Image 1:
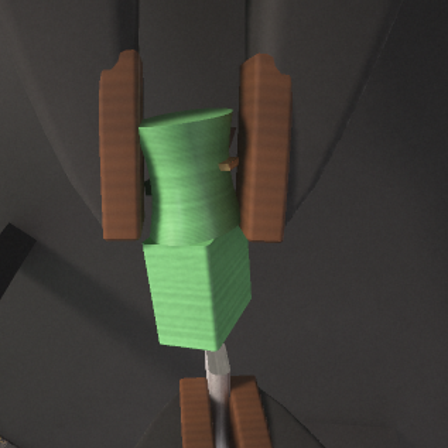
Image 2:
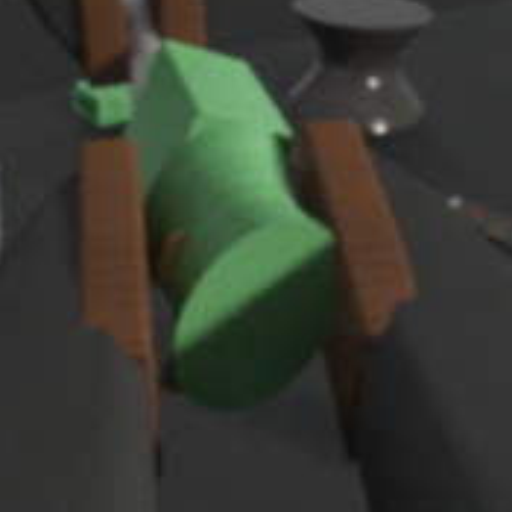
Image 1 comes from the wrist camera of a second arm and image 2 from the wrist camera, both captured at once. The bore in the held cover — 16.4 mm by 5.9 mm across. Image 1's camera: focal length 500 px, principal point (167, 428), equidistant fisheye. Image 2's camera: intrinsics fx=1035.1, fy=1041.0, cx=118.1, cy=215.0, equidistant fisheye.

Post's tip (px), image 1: (217, 357)
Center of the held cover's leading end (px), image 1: (208, 319)
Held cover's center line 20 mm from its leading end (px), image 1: (198, 231)
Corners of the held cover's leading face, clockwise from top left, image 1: (200, 293), (252, 298), (218, 352), (158, 344)
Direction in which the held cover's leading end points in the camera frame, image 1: [0.14, 0.74, 0.66]
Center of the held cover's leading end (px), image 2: (174, 127)
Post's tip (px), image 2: (151, 100)
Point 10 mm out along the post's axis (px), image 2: (160, 136)
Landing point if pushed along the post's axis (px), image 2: (164, 91)
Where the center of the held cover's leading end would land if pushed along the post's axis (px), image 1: (209, 360)
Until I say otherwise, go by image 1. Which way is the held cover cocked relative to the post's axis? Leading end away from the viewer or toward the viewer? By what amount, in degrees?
Away, 3 deg
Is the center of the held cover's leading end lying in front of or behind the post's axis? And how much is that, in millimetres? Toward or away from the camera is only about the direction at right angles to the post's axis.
In front, 1 mm
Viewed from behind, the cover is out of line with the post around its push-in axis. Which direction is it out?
Clockwise
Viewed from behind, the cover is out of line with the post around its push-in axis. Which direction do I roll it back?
Counterclockwise
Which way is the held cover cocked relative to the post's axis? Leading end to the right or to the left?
Right
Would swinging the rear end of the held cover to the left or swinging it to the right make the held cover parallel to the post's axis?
Right
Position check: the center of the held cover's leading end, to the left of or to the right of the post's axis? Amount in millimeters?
Left, 2 mm
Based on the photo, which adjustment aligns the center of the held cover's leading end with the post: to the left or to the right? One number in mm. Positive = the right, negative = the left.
2
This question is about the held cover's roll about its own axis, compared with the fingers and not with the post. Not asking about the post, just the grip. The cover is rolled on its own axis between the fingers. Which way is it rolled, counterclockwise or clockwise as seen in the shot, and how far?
Clockwise, 25°
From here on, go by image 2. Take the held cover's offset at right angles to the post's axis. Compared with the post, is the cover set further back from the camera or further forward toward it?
Further forward
